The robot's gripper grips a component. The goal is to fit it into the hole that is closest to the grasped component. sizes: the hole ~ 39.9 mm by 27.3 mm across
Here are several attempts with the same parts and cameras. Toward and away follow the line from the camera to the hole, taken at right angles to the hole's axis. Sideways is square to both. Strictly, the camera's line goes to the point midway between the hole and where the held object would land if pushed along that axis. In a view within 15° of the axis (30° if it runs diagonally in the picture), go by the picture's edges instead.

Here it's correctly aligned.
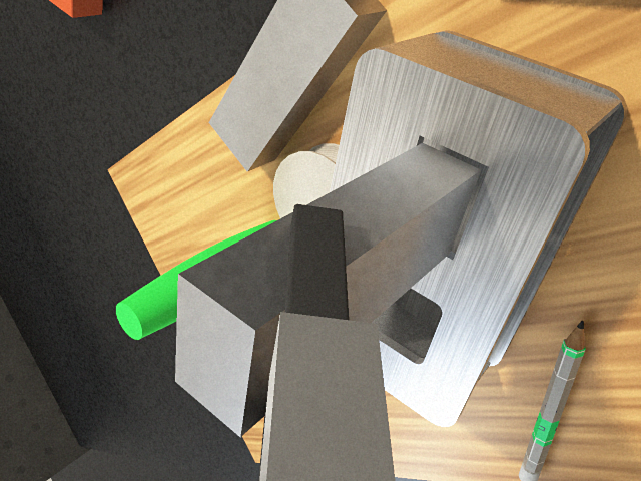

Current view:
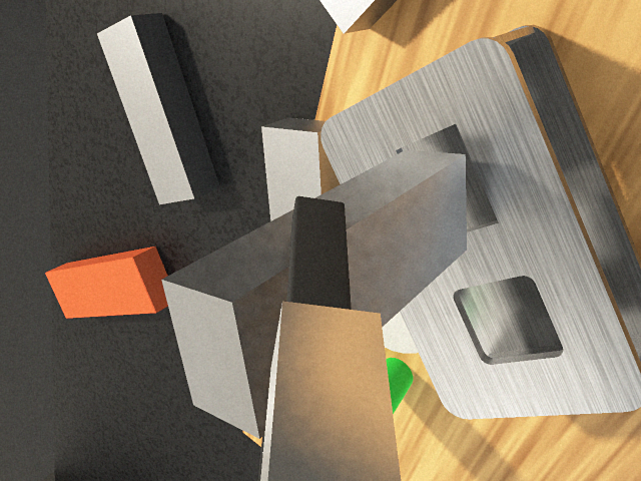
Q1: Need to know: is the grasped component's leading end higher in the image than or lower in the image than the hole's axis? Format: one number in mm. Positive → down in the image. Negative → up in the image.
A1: 1.3
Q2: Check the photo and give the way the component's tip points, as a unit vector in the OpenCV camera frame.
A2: [0.61, -0.38, 0.70]
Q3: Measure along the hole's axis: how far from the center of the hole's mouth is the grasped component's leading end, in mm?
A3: 12.4 mm

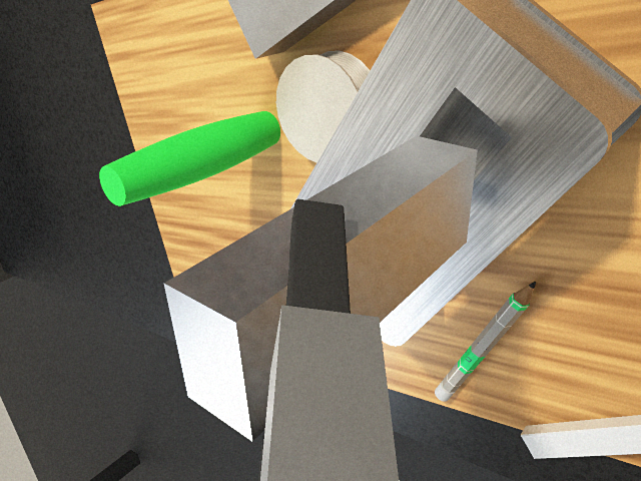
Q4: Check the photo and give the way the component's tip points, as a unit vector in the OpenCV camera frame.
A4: [0.63, -0.42, 0.66]
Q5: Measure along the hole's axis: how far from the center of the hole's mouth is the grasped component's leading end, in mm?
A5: 17.7 mm

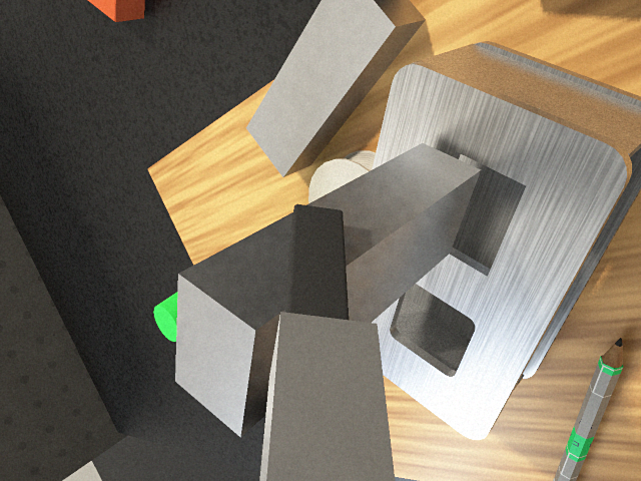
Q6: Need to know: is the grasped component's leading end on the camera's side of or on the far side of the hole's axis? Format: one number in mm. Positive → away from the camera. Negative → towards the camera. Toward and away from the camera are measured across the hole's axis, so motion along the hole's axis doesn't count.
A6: 5.0
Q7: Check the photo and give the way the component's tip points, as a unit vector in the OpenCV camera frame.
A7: [0.61, -0.38, 0.70]
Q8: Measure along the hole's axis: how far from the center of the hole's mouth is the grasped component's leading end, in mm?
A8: 5.0 mm

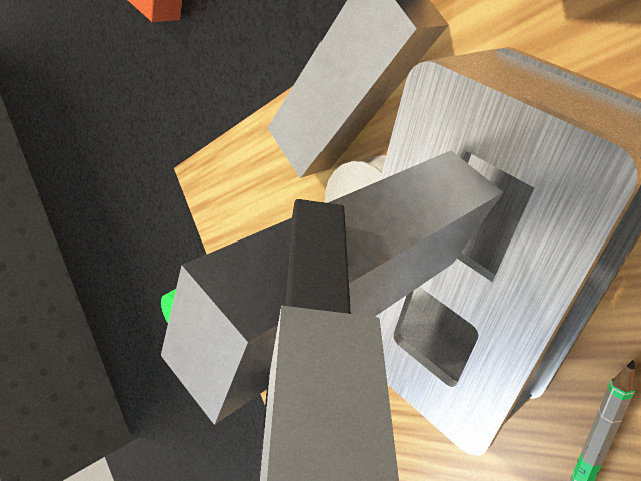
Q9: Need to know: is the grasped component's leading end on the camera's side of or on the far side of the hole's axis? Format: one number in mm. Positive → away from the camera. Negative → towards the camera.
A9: 5.8
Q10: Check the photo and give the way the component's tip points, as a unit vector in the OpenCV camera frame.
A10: [0.68, -0.33, 0.66]
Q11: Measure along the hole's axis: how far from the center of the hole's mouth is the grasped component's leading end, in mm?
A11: 4.0 mm
